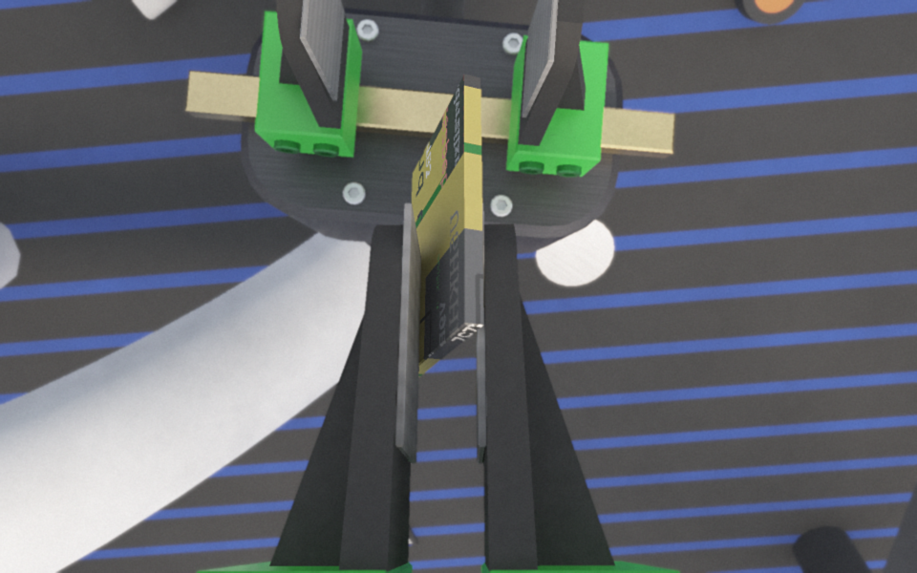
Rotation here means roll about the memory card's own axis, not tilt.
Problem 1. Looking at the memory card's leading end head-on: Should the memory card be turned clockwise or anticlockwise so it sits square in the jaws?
Clockwise
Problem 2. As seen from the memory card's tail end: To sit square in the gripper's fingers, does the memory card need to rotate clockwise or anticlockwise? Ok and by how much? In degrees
Anticlockwise, 20 deg
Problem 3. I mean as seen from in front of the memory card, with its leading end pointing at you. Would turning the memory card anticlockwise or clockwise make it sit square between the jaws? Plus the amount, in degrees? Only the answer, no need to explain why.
Clockwise, 20 deg
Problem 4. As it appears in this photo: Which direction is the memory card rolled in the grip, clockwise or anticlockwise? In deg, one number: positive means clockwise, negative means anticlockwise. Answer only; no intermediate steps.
20
